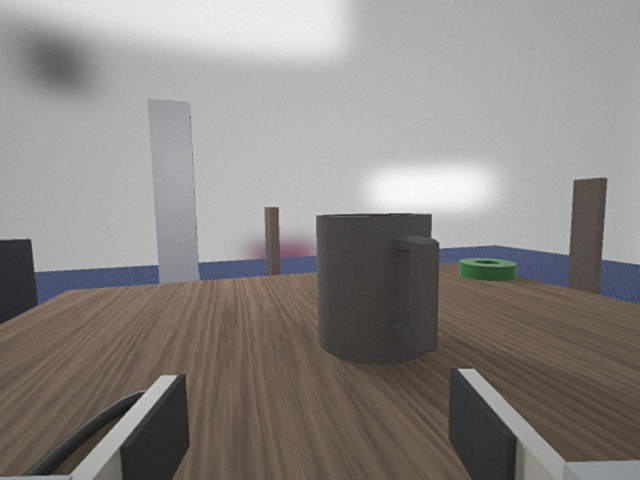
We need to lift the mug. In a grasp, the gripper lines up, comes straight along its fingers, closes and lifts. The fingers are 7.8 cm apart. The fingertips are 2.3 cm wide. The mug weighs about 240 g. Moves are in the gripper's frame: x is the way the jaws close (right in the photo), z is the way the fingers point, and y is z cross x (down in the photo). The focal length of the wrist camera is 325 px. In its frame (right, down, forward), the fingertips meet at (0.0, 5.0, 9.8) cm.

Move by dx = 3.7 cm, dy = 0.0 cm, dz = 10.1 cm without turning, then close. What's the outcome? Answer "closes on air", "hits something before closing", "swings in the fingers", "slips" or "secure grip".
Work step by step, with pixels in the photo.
Open fingertips: (314, 304) and (442, 302)
Their height above the table: 4.0 cm
Way in: clear.
The fingers overlap it by 2.4 cm from their tips.
Width at the pads: 1.2 cm
Once gripped, the pads press on it head-on.
Weight: about 240 g
Center of mass: (376, 288)
The pads can hold that.
Answer: secure grip

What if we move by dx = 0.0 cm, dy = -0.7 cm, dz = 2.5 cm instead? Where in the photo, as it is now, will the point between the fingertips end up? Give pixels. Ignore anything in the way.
(318, 347)

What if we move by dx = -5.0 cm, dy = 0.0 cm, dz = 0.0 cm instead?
(151, 410)
